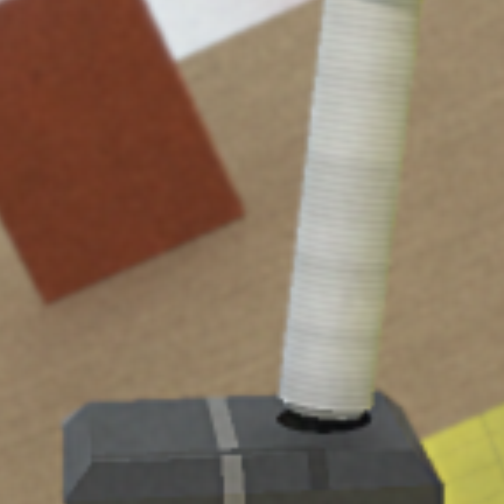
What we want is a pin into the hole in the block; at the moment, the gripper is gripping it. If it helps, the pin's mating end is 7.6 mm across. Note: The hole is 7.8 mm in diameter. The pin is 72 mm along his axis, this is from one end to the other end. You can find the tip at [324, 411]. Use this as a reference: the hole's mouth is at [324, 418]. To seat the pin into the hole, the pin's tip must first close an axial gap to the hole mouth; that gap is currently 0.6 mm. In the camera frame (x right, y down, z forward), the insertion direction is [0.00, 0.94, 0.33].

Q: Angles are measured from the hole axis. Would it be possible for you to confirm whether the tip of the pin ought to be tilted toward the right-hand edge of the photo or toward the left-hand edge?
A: It ought to be tilted toward the right-hand edge.
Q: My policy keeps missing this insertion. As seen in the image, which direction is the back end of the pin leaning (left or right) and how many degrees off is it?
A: Right, 7 degrees
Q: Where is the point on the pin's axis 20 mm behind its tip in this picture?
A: [354, 163]
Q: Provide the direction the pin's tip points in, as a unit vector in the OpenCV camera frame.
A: [-0.12, 0.97, 0.22]
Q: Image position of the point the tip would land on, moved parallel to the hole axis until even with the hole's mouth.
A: [324, 418]
